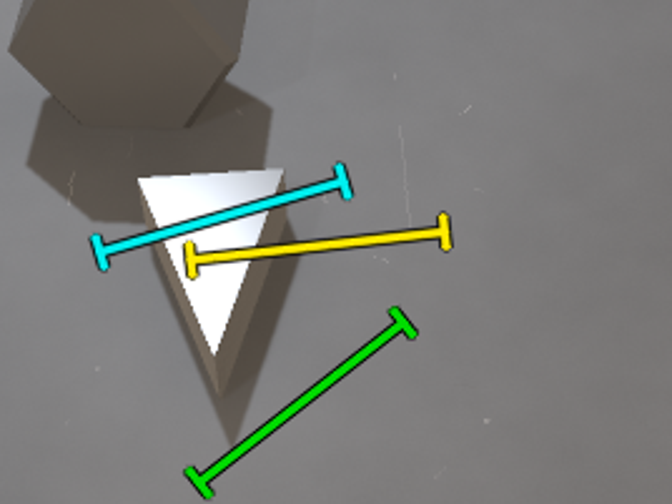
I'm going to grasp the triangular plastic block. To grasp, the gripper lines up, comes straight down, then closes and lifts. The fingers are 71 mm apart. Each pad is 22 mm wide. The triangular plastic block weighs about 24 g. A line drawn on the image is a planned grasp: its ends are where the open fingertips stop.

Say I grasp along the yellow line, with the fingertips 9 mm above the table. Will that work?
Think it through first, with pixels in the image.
Open fingertips: [190, 260] and [444, 231]
Way in: a finger hits the triangular plastic block at [180, 202].
Answer: No
